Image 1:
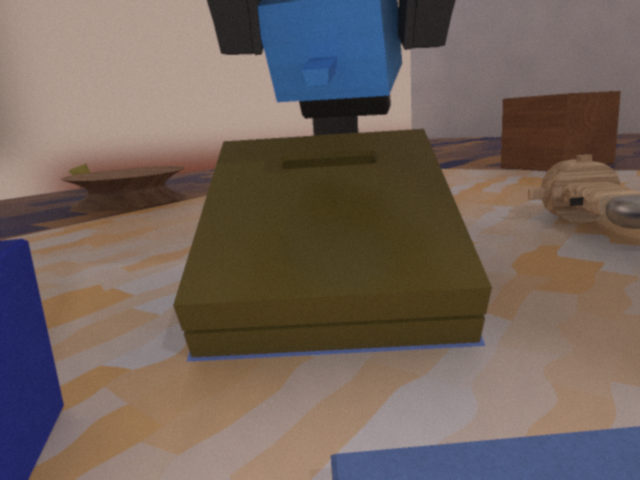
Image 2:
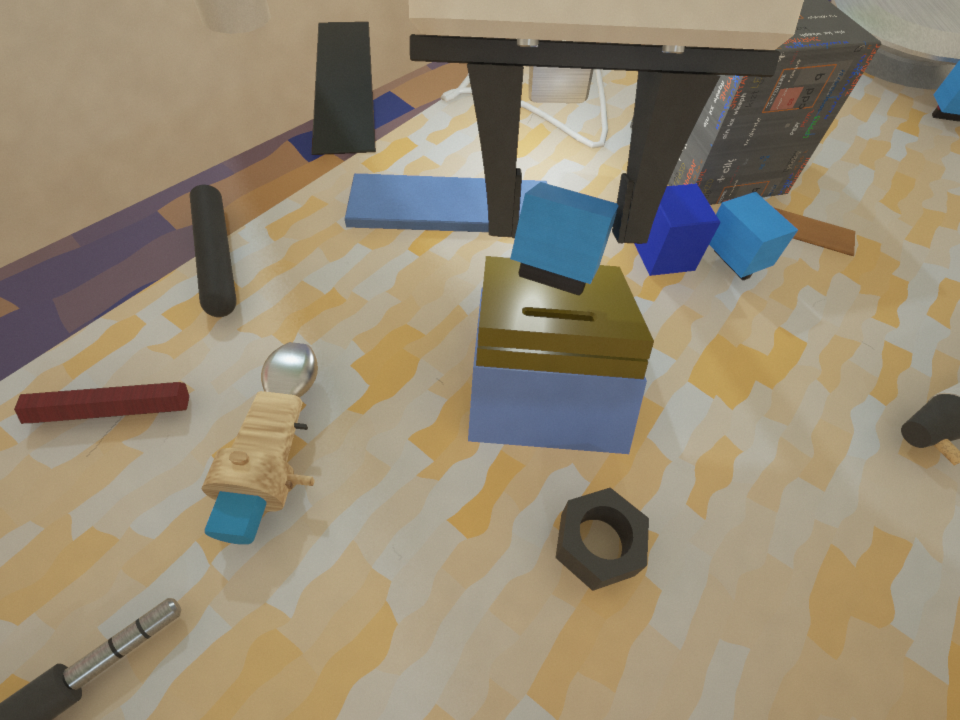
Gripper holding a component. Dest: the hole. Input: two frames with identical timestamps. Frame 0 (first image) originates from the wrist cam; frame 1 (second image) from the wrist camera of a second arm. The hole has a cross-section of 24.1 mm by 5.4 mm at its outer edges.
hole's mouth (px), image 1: (328, 159)
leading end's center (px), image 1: (346, 113)
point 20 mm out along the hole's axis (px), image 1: (324, 83)
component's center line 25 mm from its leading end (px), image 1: (329, 6)
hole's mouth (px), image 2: (559, 314)
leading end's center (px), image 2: (550, 284)
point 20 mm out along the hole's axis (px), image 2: (568, 259)
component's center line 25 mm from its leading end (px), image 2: (570, 211)
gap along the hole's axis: 11.4 mm
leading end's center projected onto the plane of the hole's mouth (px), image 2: (545, 315)
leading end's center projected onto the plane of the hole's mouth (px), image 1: (347, 154)
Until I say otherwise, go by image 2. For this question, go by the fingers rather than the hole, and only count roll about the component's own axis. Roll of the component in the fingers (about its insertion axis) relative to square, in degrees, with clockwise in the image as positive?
17°
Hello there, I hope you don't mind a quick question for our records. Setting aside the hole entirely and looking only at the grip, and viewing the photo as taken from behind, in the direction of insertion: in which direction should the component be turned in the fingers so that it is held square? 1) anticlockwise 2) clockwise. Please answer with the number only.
1
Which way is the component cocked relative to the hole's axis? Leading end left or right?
left
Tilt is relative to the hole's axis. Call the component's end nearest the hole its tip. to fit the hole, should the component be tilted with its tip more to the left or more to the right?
right
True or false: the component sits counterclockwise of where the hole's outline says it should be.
False.
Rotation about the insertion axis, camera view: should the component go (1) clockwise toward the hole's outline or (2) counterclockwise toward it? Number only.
2
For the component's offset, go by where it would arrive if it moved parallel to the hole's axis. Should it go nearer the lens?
No
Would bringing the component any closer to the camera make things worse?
Yes
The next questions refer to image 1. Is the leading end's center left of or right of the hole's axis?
right
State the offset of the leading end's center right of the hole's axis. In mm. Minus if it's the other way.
5.0
